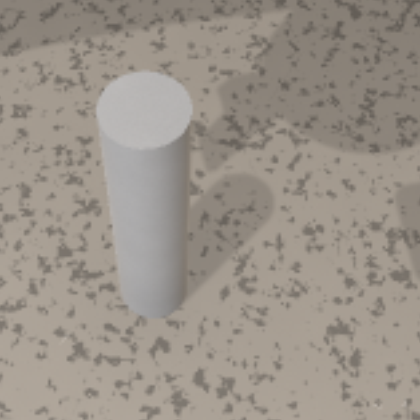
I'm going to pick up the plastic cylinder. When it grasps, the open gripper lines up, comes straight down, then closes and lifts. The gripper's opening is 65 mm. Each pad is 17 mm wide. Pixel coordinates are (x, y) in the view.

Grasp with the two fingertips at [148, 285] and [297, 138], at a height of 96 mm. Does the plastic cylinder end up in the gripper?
No.
